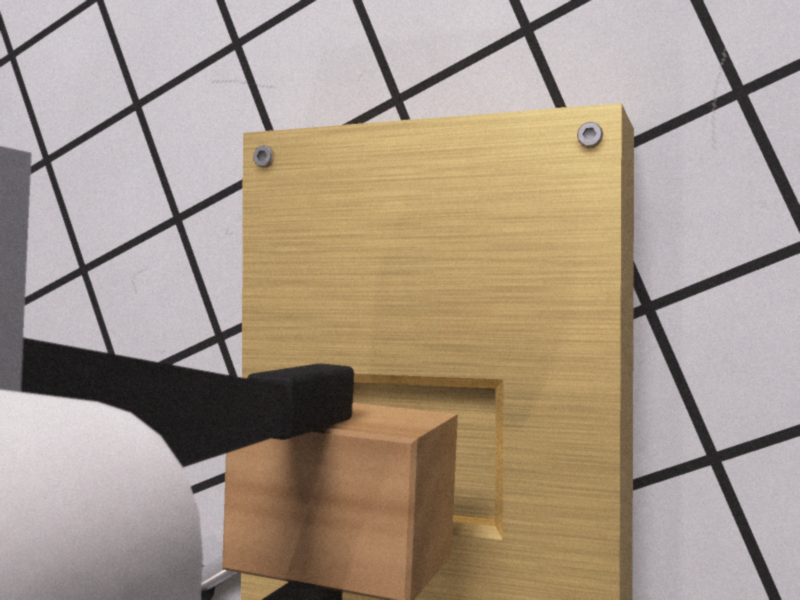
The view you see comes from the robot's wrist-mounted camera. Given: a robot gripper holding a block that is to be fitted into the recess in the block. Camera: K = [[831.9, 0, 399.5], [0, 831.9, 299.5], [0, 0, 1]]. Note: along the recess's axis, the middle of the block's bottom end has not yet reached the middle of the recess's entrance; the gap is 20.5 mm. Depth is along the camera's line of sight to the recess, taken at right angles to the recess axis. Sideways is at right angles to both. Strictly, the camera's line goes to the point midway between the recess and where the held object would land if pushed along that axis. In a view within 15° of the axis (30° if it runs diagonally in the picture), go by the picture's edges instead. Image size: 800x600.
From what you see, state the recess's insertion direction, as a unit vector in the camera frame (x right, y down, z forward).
[0.36, 0.00, 0.93]
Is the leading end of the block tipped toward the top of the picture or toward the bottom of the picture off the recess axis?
Up
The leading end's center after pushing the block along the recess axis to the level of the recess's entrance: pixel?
[410, 453]
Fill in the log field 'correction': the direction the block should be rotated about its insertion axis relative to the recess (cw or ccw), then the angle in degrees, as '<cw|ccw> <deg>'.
ccw 3
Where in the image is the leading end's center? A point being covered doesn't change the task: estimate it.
[370, 472]
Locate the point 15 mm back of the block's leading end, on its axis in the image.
[335, 494]
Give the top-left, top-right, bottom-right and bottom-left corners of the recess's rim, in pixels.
[334, 382], [493, 389], [492, 528], [333, 511]
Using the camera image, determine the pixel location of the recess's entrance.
[410, 452]
